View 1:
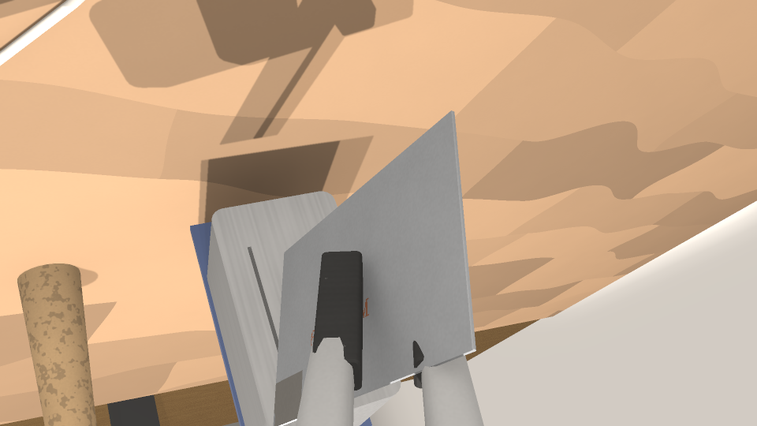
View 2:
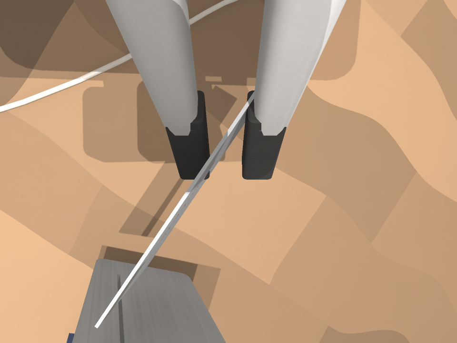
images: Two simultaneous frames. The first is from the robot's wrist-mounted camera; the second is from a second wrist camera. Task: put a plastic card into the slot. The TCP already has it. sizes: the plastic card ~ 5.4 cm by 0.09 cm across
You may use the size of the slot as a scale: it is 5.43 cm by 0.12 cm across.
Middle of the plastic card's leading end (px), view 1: (280, 334)
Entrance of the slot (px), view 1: (271, 322)
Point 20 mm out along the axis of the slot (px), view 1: (279, 298)
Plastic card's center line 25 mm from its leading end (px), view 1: (319, 309)
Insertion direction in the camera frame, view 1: [-0.26, 0.49, 0.83]
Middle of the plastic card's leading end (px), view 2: (127, 289)
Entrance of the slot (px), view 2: (120, 303)
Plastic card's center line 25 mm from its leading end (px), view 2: (170, 226)
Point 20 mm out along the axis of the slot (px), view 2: (136, 248)
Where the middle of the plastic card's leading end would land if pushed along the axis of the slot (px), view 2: (120, 313)
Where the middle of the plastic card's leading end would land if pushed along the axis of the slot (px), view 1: (276, 343)
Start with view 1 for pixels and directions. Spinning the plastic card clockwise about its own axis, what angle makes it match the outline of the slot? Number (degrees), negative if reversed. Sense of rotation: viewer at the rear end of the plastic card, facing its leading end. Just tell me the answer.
-19
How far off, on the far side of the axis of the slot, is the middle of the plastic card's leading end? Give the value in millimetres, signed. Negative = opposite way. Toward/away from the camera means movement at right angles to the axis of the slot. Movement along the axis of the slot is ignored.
-6
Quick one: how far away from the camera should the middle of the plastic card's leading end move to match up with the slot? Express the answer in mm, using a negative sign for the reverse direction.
6
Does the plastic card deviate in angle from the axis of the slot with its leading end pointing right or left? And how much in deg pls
17° left
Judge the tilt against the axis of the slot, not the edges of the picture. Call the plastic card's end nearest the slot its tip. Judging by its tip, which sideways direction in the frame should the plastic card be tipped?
Right
